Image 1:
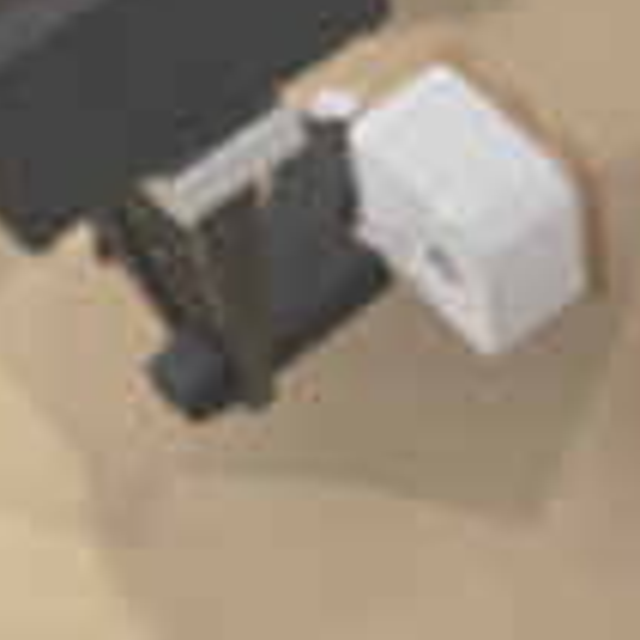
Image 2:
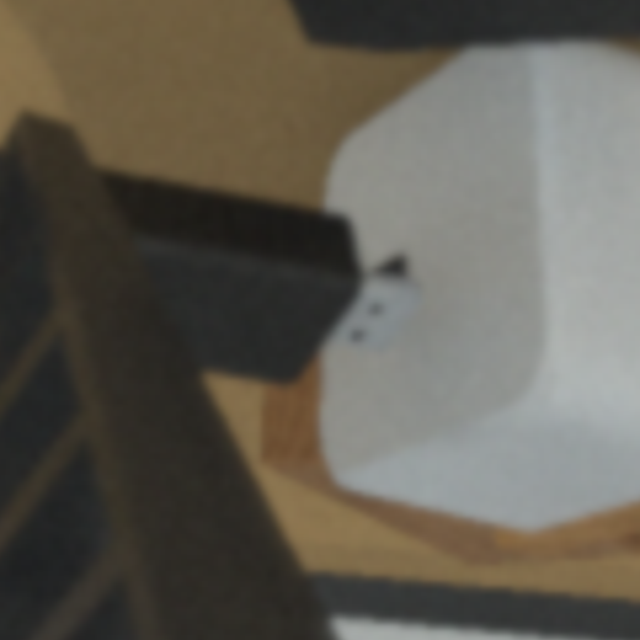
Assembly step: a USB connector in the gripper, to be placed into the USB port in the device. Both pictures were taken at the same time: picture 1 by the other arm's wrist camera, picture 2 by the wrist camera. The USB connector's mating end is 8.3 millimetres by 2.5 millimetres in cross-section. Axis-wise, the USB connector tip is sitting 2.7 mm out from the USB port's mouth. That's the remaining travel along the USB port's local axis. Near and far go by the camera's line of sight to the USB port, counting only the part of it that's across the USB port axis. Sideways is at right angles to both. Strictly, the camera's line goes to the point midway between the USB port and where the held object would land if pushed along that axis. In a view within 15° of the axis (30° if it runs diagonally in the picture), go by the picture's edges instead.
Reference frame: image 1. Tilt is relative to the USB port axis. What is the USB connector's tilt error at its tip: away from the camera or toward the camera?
The tip is off by 4° away from the camera.
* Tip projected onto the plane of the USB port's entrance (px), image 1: (411, 216)
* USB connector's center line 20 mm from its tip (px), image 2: (171, 275)
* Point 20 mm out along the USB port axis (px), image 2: (173, 226)
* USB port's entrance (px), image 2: (381, 282)
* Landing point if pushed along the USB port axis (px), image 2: (429, 323)
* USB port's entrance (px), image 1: (445, 267)
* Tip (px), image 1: (398, 226)
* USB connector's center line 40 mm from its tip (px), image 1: (194, 378)
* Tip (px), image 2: (400, 316)

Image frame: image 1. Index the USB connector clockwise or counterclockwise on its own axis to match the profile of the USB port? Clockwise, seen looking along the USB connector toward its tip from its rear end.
Clockwise

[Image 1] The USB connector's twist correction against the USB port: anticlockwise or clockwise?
The twist correction is clockwise.
